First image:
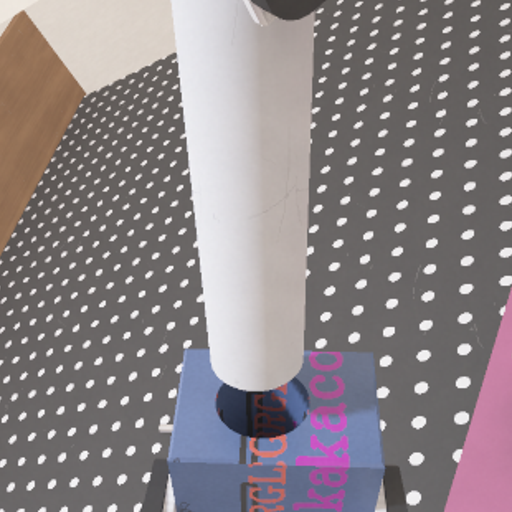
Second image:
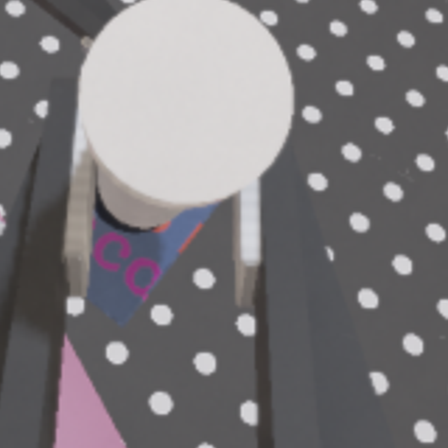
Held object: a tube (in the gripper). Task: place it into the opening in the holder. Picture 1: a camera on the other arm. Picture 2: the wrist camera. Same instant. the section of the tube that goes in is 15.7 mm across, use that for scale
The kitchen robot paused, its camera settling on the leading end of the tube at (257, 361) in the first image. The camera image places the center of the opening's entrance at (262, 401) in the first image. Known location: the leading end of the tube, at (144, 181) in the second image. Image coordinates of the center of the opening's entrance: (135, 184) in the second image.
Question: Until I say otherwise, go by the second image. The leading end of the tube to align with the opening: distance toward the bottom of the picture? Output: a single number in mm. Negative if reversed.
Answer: -0.1
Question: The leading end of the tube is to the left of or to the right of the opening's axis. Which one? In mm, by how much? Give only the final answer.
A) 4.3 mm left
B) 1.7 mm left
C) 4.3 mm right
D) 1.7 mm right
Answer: D
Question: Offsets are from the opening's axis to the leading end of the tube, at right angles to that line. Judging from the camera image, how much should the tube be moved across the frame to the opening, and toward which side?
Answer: 1.7 mm toward the left
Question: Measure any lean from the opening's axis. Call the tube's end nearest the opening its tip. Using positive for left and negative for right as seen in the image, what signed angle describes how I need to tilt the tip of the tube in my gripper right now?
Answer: -2°
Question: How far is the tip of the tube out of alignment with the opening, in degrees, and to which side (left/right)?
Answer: 2 degrees, left
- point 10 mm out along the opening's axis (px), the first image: (262, 362)
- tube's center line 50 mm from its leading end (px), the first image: (244, 45)
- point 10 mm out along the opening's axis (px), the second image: (134, 180)
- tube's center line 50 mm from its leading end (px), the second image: (160, 149)
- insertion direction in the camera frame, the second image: [0.04, 0.21, 0.98]
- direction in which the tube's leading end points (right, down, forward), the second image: [0.01, 0.21, 0.98]
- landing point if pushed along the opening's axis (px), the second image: (144, 185)
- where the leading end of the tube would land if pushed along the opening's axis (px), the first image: (257, 395)
